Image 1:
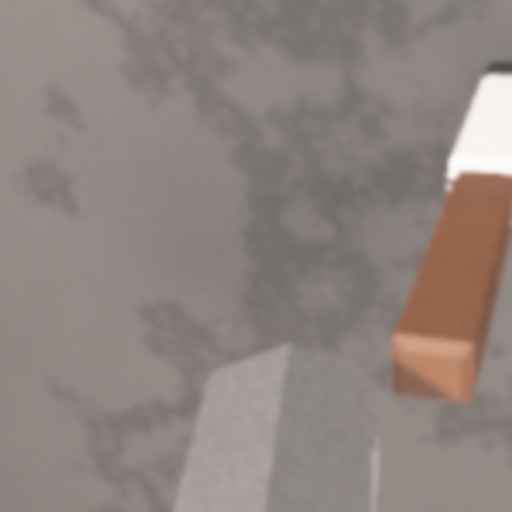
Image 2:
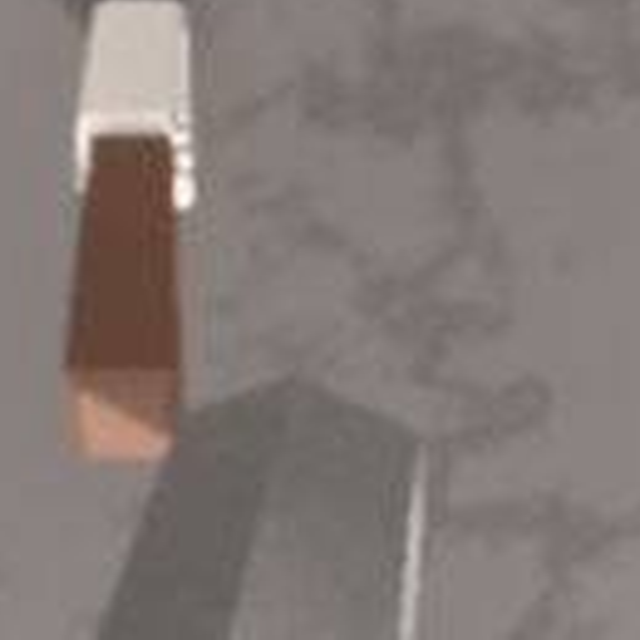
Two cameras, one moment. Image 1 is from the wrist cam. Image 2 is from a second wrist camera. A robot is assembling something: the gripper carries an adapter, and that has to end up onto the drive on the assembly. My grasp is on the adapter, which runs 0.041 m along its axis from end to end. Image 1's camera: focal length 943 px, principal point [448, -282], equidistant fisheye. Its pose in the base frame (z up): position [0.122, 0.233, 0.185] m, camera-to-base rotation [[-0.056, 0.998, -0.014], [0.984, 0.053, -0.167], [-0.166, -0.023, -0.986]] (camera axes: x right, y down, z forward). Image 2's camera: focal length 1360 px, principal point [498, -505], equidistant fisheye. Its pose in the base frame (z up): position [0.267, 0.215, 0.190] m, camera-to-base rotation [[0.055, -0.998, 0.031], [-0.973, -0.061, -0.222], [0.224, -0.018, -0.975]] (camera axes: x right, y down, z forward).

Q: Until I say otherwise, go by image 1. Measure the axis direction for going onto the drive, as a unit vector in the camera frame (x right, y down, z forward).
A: [0.17, 0.02, 0.99]
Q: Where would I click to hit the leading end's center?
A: [294, 409]
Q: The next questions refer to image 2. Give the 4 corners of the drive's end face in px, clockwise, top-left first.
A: [70, 386], [169, 387], [177, 459], [81, 459]
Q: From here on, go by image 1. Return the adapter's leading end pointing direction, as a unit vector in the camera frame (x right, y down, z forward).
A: [-0.06, 0.01, 1.00]
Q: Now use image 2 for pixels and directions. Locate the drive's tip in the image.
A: [124, 424]
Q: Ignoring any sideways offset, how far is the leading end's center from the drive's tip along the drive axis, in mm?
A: 8.6 mm
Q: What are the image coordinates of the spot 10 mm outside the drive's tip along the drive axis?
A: [123, 500]
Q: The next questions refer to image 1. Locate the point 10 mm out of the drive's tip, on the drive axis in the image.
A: [412, 430]
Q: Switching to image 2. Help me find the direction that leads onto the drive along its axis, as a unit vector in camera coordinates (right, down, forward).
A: [-0.22, 0.02, 0.97]
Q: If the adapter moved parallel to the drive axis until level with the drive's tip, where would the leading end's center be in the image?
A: [290, 409]
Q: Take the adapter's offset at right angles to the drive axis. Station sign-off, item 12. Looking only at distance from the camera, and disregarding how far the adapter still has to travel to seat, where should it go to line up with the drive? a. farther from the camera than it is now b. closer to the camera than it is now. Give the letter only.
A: a
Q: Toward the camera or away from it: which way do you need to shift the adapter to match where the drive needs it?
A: Away
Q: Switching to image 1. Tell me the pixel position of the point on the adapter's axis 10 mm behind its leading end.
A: [286, 469]
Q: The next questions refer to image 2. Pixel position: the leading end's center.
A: [301, 473]
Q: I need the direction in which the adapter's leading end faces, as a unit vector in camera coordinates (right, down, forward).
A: [0.00, 0.03, 1.00]
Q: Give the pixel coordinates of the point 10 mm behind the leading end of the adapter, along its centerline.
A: [283, 556]
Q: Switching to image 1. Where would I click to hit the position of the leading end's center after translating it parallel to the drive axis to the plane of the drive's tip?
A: [316, 366]
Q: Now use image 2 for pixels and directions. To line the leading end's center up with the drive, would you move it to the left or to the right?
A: Left
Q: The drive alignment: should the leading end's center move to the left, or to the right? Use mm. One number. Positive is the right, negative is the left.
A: -13.4
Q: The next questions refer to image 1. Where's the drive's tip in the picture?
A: [430, 376]
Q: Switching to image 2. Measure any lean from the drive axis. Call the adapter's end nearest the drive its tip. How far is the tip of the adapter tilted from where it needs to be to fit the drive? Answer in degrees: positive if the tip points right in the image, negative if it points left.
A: +13.0°
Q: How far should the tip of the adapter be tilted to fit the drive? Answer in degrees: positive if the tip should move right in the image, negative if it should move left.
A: -13.0°
